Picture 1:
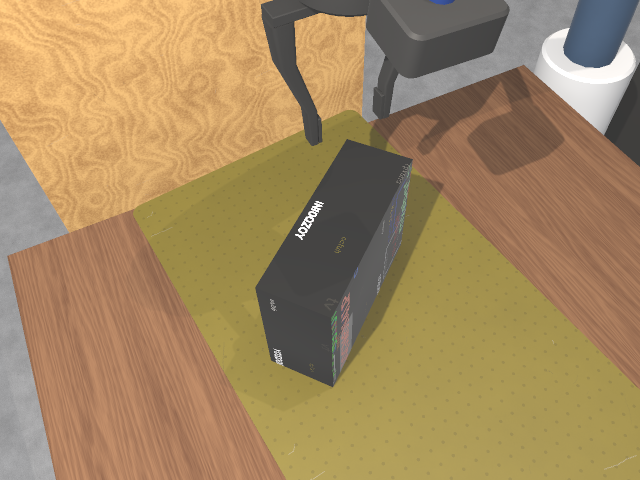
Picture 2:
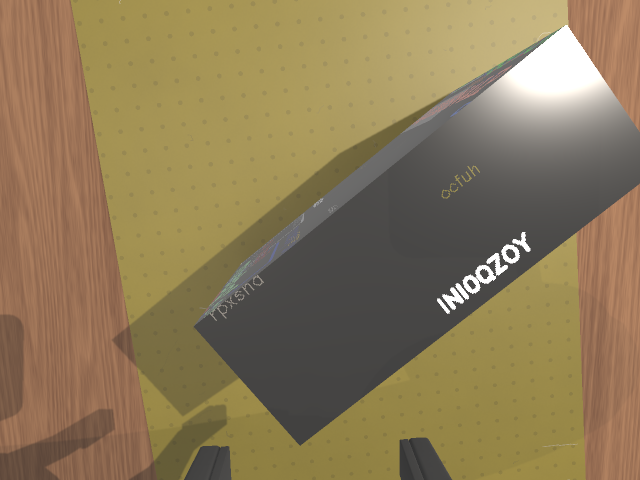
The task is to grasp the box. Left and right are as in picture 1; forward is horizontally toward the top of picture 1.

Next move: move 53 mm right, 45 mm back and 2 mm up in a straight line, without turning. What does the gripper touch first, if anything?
Nothing
